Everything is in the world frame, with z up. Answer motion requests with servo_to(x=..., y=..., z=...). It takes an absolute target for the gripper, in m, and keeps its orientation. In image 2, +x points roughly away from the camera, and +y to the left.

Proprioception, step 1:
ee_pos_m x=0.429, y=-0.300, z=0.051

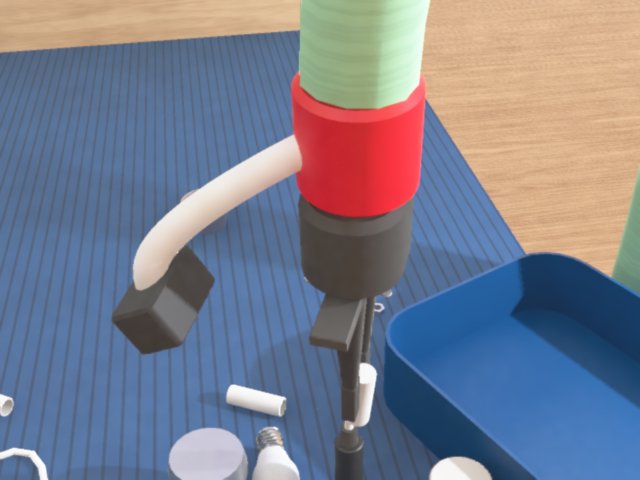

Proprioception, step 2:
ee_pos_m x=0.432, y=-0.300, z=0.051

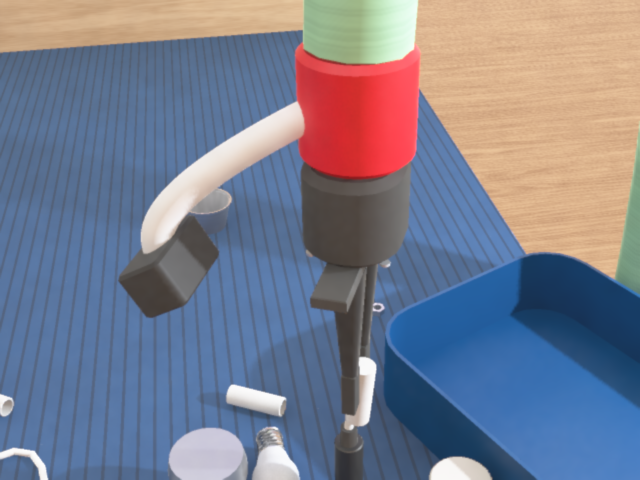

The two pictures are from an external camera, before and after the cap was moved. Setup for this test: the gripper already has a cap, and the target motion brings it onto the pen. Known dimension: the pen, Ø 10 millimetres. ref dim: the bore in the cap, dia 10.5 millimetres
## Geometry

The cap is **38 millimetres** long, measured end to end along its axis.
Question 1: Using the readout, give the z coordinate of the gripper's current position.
0.051

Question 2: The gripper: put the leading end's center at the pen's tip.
servo_to(x=0.433, y=-0.295, z=0.050)
